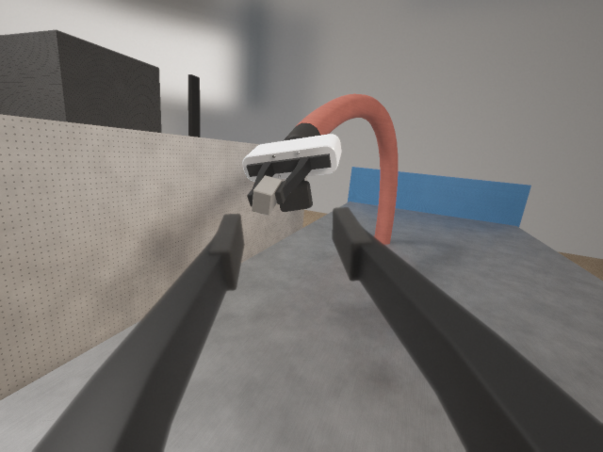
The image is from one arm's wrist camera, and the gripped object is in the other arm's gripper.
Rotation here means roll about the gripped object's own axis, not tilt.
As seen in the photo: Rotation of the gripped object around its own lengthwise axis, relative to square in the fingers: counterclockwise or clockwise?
Clockwise

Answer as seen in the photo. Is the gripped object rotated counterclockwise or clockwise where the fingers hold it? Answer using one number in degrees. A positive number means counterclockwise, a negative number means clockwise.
-21.6
